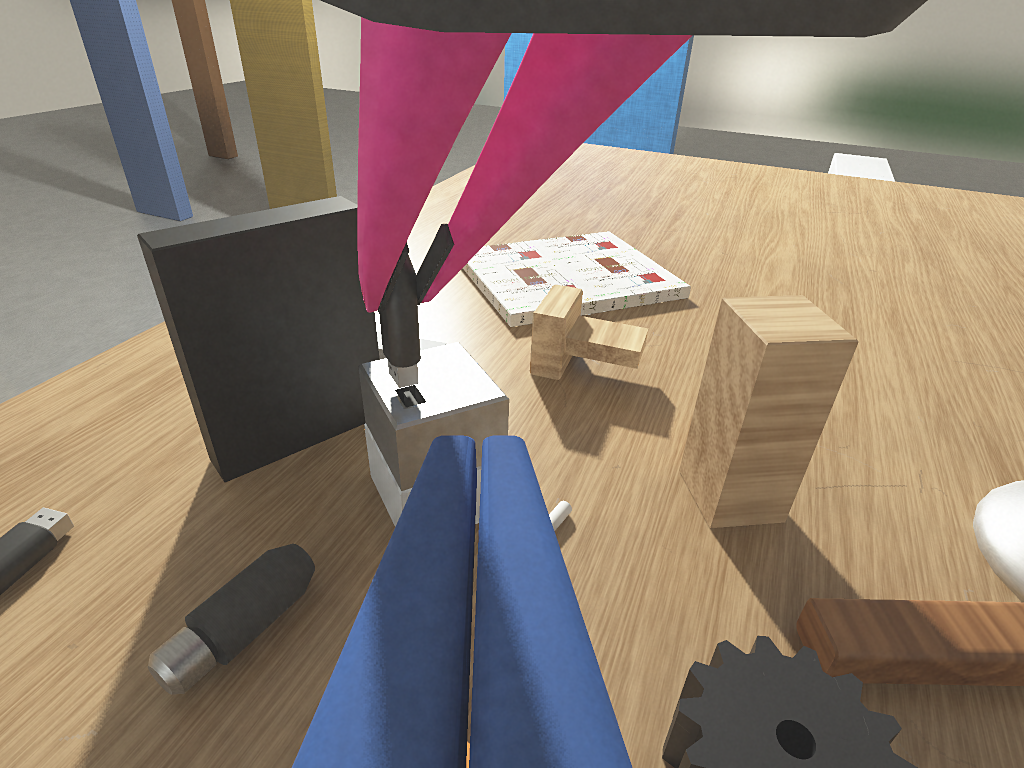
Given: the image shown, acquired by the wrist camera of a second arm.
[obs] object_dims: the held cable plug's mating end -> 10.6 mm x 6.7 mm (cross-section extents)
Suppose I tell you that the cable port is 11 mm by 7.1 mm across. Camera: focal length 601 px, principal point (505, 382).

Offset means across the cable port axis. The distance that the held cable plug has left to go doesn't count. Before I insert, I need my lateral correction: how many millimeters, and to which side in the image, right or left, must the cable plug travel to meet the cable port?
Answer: 2 mm, right

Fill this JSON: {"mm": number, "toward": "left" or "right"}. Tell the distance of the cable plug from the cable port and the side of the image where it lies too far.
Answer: {"mm": 2, "toward": "left"}

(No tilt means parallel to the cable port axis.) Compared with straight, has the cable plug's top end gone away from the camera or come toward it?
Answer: Away

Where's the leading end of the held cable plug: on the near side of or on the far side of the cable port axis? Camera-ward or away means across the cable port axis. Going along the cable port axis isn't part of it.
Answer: Far side

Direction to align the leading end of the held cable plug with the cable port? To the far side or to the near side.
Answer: Near side
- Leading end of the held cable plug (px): (403, 378)
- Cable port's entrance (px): (410, 396)
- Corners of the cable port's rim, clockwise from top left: (394, 390), (415, 384), (426, 402), (405, 407)
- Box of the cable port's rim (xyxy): [394, 384, 426, 407]
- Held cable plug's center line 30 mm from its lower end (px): (396, 293)
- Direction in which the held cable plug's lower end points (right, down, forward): [-0.02, 0.86, 0.52]
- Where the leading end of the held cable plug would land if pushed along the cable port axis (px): (404, 389)
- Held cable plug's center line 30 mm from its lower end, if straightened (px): (396, 295)
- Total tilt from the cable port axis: 3 degrees
